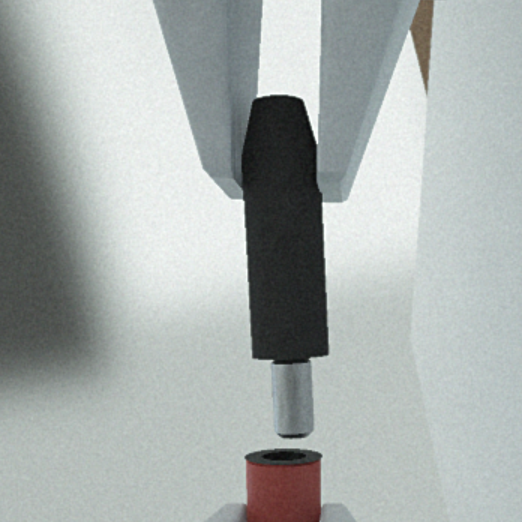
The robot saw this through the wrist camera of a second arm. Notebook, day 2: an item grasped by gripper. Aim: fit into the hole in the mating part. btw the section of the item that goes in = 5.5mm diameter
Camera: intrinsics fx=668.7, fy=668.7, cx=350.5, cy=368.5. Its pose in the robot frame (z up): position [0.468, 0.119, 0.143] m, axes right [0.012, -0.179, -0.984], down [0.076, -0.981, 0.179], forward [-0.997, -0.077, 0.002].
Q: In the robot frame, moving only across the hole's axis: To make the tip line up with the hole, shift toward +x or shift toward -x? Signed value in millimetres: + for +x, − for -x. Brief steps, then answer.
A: Move to the right ≈ -1.5 mm, along [-0.08, -0.18, -0.98]
Move further from the camera ≈ 0.2 mm, along [-1.00, 0.01, 0.08]
x: -1.5 × -0.08 + 0.2 × -1.0 = -0.1 mm
Answer: -0.1
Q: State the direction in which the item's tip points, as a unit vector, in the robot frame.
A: [-0.02, -0.99, 0.14]
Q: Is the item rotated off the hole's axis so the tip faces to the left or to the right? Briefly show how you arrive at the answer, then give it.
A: Tip at (294, 436)
30 mm back along its center line: (283, 213)
If it were straight, that would be at (293, 214)
The difference has a component of 9.5 px to the left
At about 7.54 px/mm, that's 9.5 / 7.54 = 1.3 mm
Its back end leans asin(1.3 / 30) = 2° that way, so its tip points to the right
Answer: Right
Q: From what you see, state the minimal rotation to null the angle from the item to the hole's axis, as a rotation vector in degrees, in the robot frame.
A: [-2, 0, 1]
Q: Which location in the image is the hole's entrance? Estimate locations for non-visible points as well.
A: (283, 456)
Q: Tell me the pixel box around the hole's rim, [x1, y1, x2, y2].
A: [261, 451, 306, 461]
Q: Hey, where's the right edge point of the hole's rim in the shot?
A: (306, 455)
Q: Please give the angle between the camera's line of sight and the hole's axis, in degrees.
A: 78 deg
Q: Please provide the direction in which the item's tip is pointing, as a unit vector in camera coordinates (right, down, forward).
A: [0.04, 0.99, 0.10]
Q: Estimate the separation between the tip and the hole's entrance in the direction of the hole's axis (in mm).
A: 2.8 mm
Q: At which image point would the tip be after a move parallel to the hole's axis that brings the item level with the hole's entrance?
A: (294, 456)
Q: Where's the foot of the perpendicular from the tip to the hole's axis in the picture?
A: (283, 436)
